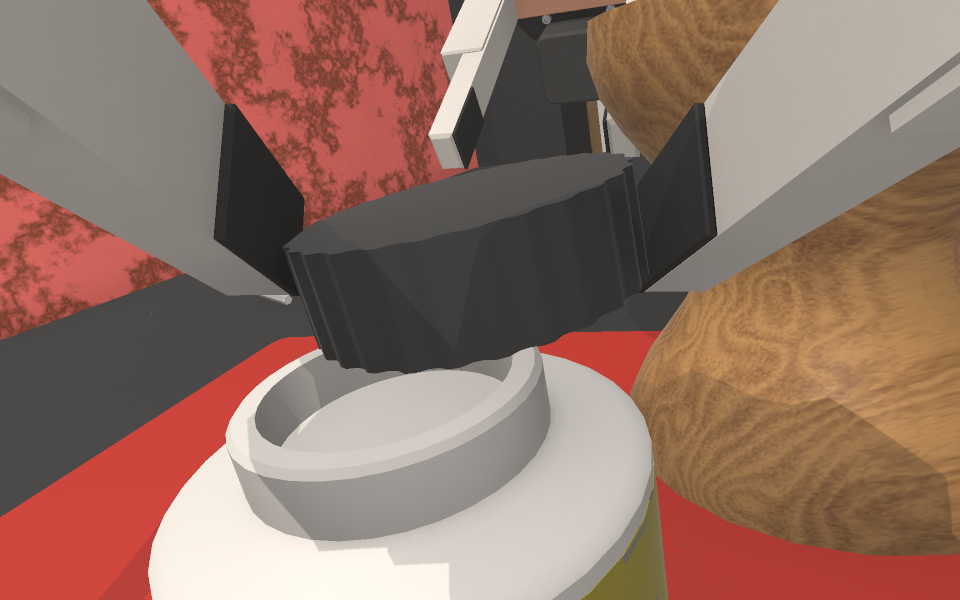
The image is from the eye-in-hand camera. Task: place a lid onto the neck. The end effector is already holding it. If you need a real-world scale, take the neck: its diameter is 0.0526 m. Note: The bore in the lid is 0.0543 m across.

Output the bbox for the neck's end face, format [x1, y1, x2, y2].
[230, 317, 534, 468]
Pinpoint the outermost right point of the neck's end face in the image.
(530, 342)
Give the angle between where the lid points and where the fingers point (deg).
60°
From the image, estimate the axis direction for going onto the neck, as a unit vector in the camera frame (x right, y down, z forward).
[0.18, 0.93, 0.33]
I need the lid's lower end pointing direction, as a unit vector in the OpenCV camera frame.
[0.23, 0.92, 0.32]
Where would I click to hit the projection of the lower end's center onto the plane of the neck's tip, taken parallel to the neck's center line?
(488, 335)
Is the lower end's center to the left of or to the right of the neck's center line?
right
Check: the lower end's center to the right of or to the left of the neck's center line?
right
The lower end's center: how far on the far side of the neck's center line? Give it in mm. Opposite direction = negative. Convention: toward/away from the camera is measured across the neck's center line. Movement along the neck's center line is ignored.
7.5
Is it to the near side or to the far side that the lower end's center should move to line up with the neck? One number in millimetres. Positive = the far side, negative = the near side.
-7.5
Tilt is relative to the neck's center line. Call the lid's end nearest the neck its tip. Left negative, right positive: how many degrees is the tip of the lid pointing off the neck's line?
3°
